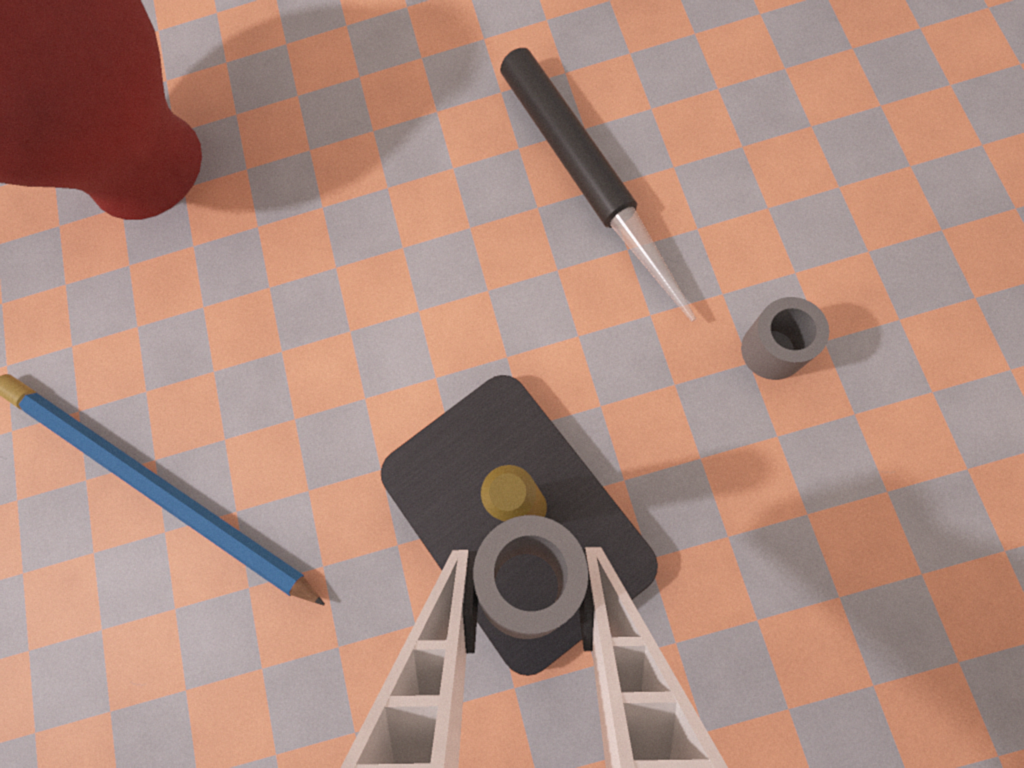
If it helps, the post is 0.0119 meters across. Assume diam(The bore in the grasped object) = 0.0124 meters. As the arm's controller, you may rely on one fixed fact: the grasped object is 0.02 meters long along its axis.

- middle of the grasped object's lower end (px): (526,586)
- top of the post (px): (507,492)
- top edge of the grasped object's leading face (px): (525,536)
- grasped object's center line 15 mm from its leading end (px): (529,576)
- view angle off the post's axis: 7 deg
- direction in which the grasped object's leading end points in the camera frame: [-0.02, 0.39, 0.92]
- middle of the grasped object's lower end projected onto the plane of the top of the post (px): (528,584)
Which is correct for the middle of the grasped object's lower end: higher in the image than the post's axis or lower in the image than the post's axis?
lower
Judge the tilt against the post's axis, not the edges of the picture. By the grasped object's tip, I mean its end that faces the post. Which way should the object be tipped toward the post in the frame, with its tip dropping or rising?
rising
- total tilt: 11 deg
